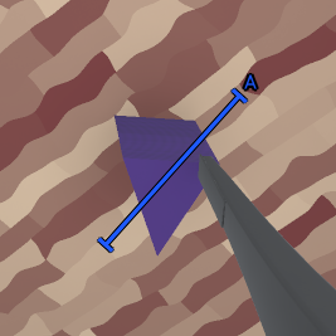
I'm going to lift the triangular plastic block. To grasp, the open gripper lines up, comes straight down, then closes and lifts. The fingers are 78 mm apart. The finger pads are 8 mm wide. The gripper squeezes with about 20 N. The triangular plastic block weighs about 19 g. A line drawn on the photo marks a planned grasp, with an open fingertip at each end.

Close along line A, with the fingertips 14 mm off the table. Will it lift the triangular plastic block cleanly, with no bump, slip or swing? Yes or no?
Yes
